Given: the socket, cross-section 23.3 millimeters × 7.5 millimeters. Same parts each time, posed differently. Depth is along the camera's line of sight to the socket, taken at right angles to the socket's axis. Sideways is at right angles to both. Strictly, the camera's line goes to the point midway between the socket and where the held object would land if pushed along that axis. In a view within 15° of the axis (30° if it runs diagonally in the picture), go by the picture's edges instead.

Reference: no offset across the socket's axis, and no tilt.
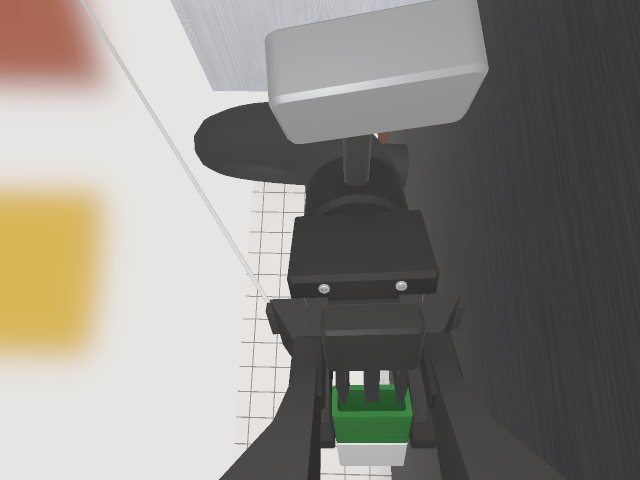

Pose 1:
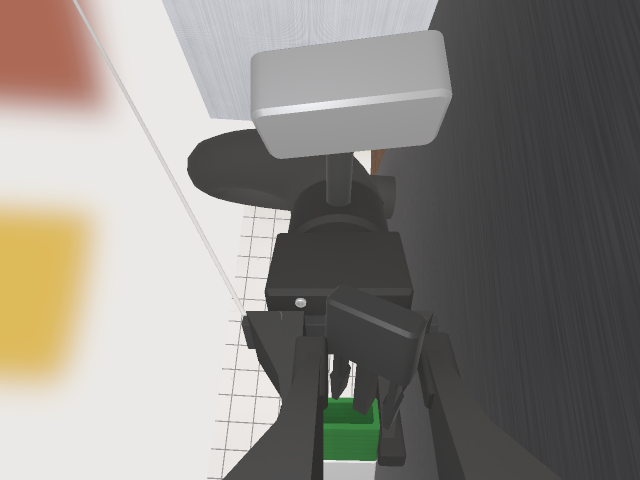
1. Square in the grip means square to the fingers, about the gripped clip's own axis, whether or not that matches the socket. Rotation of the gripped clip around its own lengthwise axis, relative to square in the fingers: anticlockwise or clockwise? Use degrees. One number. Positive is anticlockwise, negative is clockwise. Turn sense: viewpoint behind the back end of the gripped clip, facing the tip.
-31
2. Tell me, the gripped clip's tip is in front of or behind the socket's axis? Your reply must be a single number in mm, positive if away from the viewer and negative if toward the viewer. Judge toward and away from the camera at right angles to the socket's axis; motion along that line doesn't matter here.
-2
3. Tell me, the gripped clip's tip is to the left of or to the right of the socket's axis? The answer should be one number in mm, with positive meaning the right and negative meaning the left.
8
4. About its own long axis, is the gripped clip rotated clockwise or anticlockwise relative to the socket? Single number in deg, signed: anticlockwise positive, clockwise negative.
-31
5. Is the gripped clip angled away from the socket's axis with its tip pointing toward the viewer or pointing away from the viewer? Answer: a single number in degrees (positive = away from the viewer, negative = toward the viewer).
-6
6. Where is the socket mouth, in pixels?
(339, 412)

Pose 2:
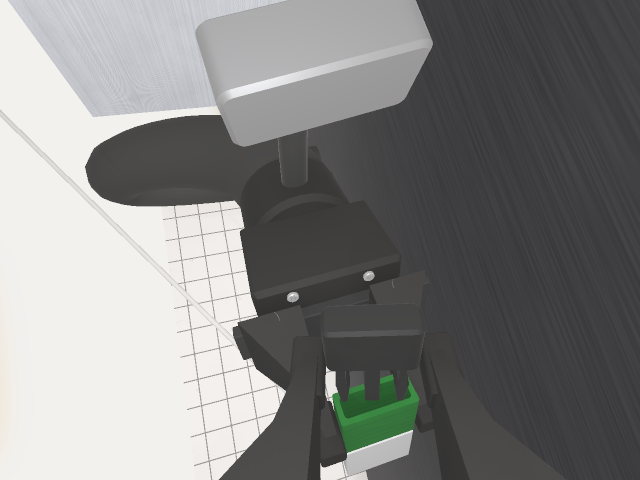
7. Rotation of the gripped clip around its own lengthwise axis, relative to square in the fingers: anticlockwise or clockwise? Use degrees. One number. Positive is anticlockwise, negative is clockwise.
0
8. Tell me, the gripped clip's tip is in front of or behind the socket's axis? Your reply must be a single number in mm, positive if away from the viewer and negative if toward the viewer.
2
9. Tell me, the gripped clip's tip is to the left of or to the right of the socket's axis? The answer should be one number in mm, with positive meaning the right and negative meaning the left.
-1
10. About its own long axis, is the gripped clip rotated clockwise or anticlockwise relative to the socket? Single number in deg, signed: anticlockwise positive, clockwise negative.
-18
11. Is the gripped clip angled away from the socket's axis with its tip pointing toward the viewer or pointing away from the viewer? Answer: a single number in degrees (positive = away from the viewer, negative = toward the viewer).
1
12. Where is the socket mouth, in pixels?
(375, 397)

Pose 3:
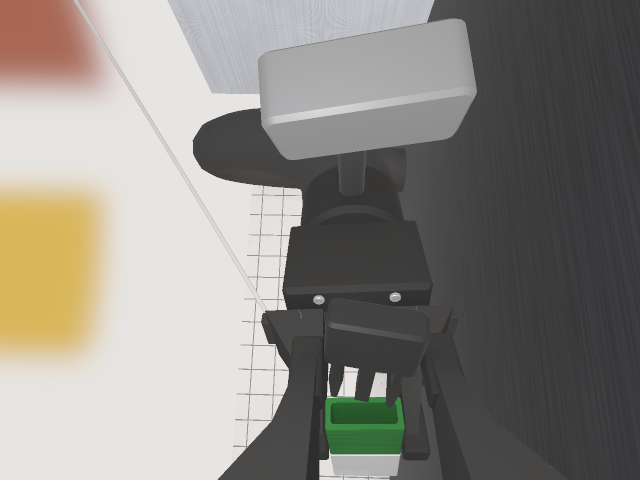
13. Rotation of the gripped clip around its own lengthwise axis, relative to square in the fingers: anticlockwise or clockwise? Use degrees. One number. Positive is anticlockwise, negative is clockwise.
-8
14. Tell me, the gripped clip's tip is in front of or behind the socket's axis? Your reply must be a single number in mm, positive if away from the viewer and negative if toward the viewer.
2
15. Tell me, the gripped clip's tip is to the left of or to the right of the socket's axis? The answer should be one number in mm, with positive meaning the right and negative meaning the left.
0
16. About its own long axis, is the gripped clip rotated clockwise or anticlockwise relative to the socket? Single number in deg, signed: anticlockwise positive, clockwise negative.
-8
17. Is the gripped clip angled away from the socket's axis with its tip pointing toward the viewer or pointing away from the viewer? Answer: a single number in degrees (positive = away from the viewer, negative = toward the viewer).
0
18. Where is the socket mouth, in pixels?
(363, 413)

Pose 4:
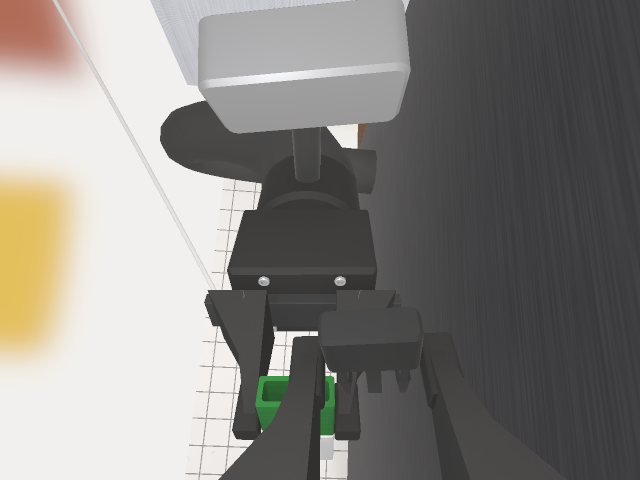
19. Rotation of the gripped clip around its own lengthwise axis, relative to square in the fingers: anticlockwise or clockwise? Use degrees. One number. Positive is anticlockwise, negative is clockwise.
0
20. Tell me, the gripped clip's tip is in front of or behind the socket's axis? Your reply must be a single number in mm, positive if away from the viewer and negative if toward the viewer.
2
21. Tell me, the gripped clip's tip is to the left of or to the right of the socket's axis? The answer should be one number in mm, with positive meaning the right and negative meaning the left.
27
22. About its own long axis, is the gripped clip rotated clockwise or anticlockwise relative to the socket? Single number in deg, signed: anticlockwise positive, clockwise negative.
-1
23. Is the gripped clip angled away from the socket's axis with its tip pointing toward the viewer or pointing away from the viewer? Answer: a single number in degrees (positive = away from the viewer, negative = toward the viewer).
8
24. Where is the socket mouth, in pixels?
(295, 391)

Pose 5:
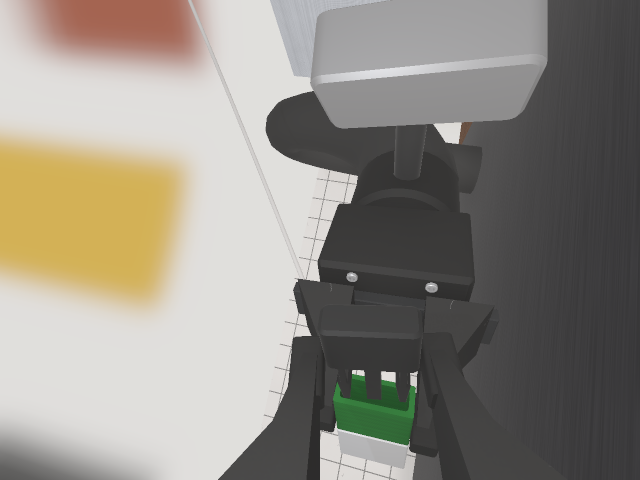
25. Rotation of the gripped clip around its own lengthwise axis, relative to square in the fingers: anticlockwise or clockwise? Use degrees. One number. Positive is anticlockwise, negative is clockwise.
-6
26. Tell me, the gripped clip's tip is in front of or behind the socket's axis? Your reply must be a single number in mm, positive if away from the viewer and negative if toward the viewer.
0
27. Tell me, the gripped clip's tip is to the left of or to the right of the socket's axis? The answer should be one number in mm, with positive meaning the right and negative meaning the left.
0
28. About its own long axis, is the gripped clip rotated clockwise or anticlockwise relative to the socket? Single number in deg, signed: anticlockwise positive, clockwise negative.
7
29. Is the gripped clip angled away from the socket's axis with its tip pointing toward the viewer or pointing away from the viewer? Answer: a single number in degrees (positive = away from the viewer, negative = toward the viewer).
2
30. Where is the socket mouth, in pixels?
(374, 393)

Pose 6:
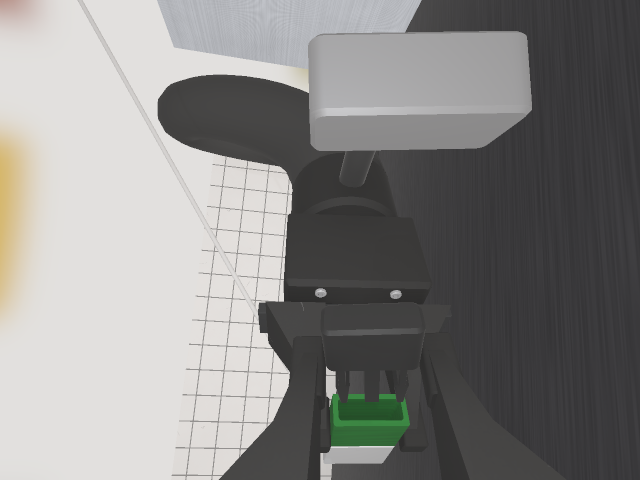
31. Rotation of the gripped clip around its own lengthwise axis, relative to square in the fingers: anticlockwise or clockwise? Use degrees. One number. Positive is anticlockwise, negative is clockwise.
0
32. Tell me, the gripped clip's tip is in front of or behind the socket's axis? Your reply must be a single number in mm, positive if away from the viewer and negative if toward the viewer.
0
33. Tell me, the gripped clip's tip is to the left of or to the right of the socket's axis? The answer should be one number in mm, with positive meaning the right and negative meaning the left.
-2
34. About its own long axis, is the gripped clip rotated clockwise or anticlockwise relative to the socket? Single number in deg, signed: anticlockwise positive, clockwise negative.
-3
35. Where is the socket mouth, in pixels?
(370, 409)
